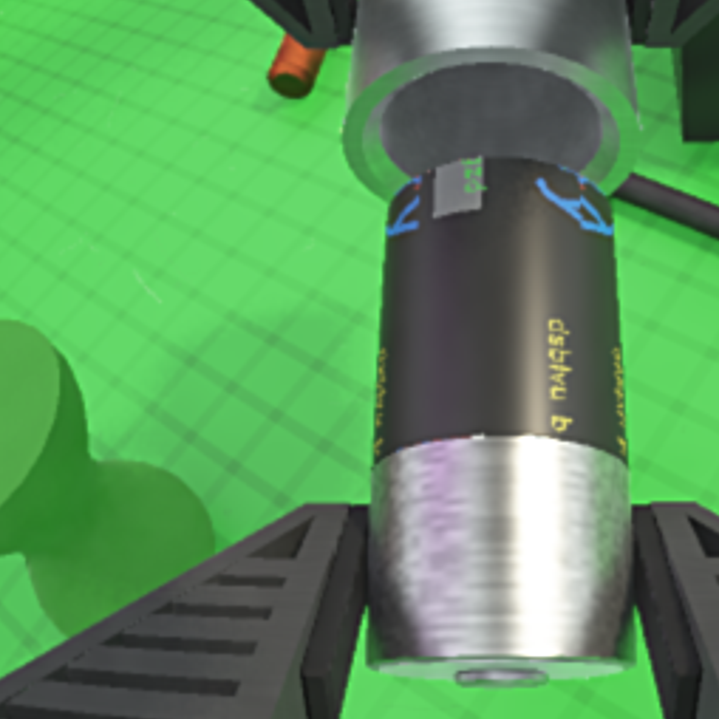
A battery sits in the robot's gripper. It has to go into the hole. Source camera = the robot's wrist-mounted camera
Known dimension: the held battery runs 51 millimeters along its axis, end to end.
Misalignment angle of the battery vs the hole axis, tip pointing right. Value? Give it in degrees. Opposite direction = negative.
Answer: 0
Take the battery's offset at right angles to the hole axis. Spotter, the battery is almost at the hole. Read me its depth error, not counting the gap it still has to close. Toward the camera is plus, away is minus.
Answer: +1.8 mm
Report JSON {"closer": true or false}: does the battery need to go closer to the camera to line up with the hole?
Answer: {"closer": false}
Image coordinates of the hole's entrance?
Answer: (491, 149)
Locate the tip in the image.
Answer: (499, 221)
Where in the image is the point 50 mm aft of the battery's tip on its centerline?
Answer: (501, 672)
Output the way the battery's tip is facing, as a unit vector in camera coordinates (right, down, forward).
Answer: [-0.01, -0.93, 0.38]
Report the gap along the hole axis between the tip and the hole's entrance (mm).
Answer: 11.9 mm
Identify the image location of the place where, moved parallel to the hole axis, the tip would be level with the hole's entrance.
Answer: (499, 140)
